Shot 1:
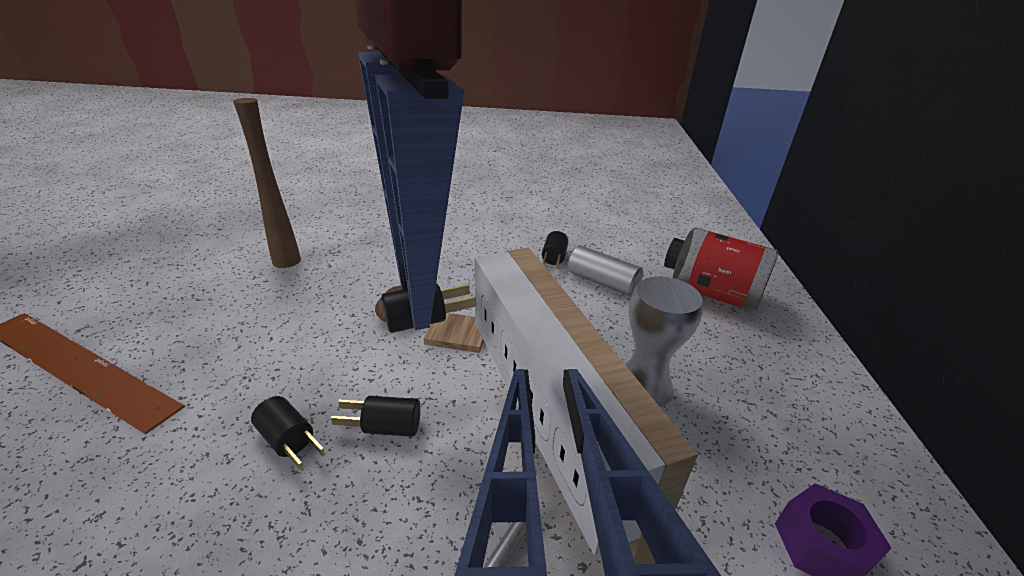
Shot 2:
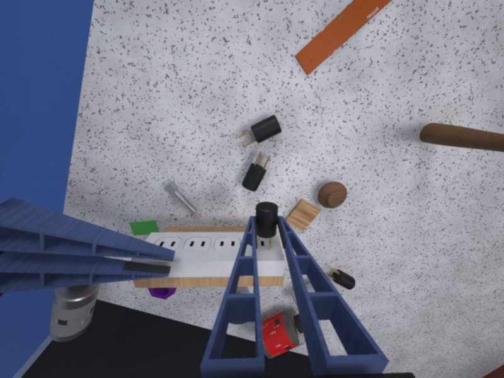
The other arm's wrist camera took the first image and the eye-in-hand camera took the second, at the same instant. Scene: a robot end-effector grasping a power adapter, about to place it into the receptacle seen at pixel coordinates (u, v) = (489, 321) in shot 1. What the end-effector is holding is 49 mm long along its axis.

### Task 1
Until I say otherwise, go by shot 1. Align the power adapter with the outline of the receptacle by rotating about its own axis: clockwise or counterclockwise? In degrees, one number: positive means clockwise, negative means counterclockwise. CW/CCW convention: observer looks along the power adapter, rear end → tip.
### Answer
0
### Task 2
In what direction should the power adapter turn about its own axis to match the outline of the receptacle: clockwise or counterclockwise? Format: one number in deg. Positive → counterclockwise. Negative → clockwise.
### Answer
0
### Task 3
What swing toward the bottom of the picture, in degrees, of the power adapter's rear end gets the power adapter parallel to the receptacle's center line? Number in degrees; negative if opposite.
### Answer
-1
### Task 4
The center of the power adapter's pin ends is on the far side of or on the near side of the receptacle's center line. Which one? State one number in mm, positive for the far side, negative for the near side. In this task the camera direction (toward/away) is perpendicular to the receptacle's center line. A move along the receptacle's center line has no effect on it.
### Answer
-4
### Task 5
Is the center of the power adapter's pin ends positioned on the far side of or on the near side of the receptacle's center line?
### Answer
Near side
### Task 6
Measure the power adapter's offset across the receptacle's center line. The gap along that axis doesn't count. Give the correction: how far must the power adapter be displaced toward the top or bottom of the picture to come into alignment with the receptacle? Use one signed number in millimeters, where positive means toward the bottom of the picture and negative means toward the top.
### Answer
+17 mm
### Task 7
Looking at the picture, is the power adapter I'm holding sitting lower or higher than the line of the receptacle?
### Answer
higher
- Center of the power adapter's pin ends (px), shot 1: (472, 295)
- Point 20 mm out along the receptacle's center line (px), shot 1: (455, 328)
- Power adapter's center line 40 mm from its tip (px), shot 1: (402, 310)
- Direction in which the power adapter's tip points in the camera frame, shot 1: [0.94, -0.20, 0.29]
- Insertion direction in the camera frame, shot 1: [0.93, -0.17, 0.32]
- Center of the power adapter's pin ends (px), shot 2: (264, 247)
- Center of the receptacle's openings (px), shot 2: (257, 243)
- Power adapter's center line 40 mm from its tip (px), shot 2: (266, 214)
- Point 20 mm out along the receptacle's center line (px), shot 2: (257, 229)
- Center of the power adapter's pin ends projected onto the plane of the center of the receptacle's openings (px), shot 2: (264, 252)
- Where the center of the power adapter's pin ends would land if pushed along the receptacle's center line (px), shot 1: (485, 292)
